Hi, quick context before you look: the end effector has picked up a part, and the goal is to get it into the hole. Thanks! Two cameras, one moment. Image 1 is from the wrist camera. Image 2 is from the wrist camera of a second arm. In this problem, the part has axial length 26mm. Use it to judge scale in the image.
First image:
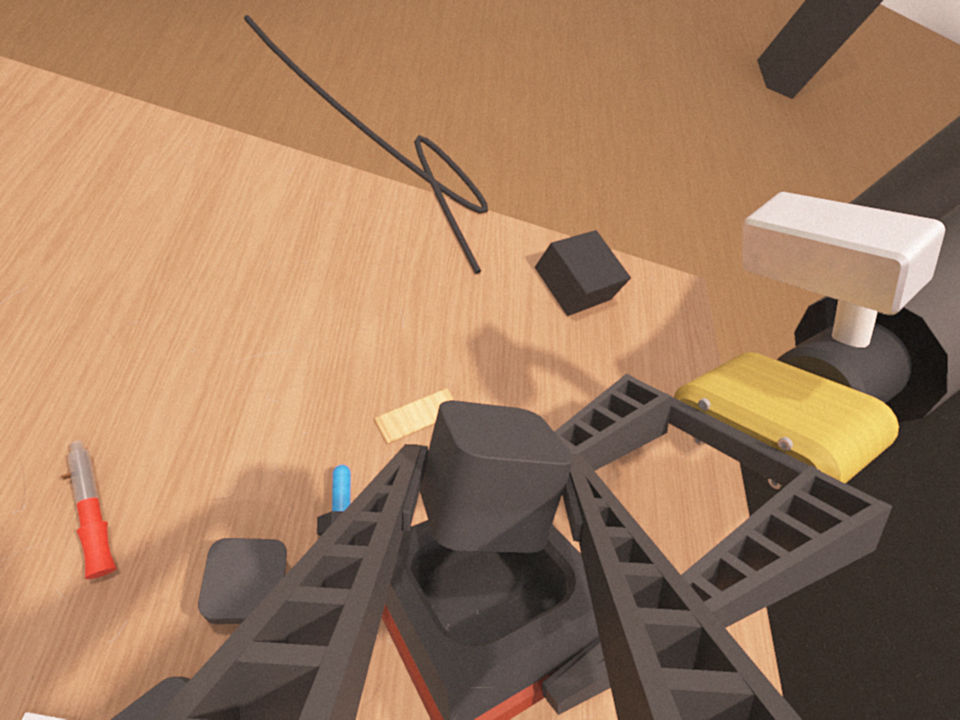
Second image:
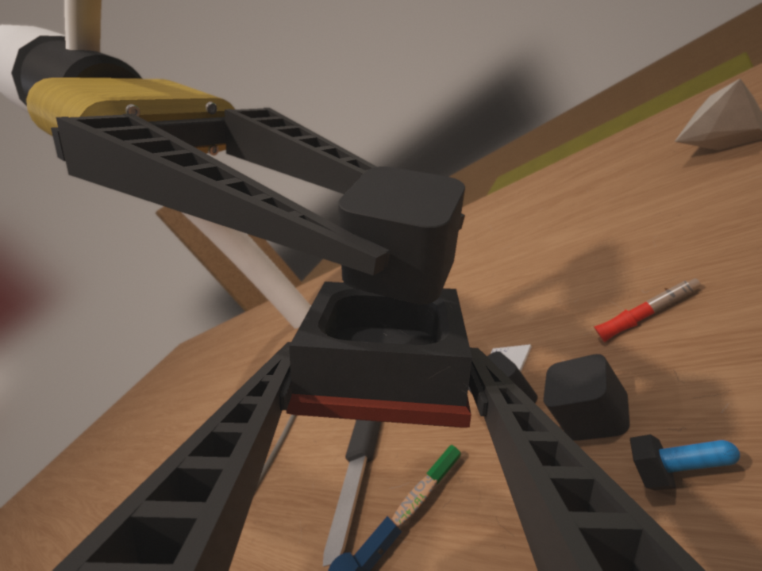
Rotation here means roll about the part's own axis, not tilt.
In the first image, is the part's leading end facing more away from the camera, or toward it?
away
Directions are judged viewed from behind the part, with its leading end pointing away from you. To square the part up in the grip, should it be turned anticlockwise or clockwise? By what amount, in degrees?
17° clockwise
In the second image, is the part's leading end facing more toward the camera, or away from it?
away
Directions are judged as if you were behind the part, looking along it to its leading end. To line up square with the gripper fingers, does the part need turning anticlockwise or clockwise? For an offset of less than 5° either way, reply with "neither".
clockwise
